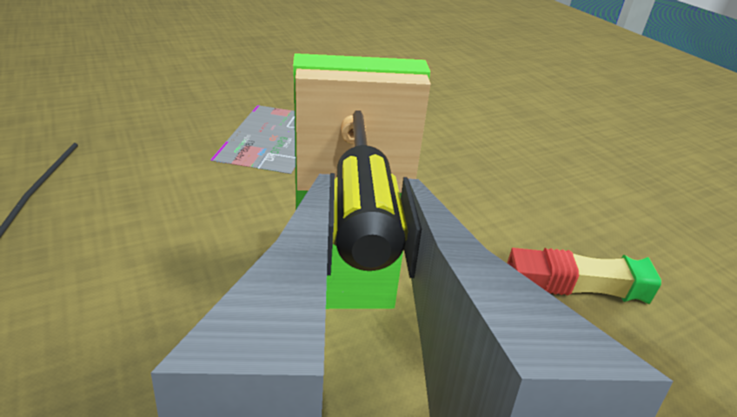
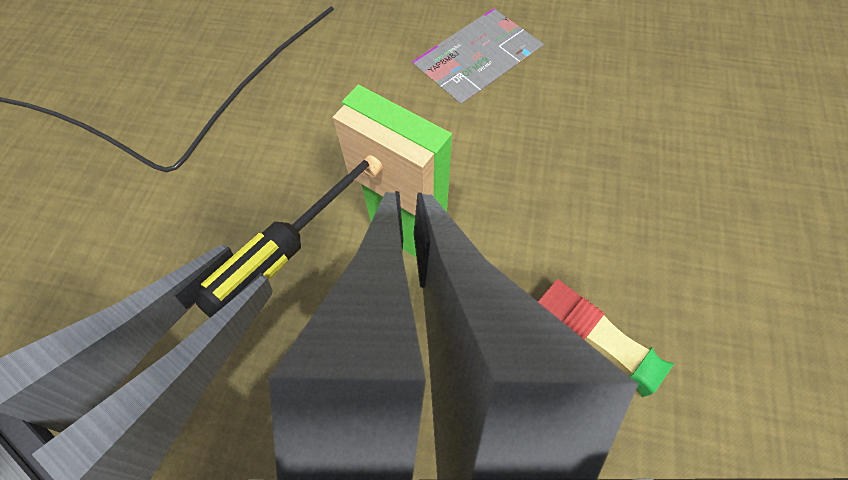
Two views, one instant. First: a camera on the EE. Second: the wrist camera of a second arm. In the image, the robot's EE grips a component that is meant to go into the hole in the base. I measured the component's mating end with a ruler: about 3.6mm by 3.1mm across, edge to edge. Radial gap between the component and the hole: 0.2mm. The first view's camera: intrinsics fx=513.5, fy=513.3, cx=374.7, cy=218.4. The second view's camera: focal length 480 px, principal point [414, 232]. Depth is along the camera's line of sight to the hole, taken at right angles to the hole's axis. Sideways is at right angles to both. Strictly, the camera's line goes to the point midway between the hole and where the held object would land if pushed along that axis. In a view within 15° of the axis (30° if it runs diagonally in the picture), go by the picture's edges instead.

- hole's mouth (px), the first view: [353, 133]
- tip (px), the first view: [357, 114]
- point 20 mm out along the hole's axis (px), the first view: [357, 165]
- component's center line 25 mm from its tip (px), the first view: [360, 142]
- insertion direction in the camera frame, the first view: [-0.08, -0.61, 0.79]
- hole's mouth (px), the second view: [367, 171]
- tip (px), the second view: [366, 163]
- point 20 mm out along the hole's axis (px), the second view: [337, 206]
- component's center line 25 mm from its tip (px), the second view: [323, 201]
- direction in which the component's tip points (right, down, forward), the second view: [0.59, -0.65, 0.47]
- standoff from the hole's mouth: 0.4 mm
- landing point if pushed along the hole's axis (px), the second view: [366, 162]
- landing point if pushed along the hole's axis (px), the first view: [357, 114]
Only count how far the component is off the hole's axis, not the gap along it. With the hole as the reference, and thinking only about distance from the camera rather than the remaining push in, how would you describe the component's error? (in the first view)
Closer to the camera than the target
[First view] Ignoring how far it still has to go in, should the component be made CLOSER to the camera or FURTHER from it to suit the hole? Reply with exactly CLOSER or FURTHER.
FURTHER
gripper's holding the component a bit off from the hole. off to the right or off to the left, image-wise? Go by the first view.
to the right
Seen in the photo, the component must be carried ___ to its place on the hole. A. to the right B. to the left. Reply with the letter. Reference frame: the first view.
B
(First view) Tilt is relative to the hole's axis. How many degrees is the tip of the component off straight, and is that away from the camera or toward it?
8.5°, away from the camera
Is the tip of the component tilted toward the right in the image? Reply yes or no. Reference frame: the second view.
yes
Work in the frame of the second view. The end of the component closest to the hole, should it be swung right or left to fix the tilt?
It should be swung left.
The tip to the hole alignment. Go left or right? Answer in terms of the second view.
right
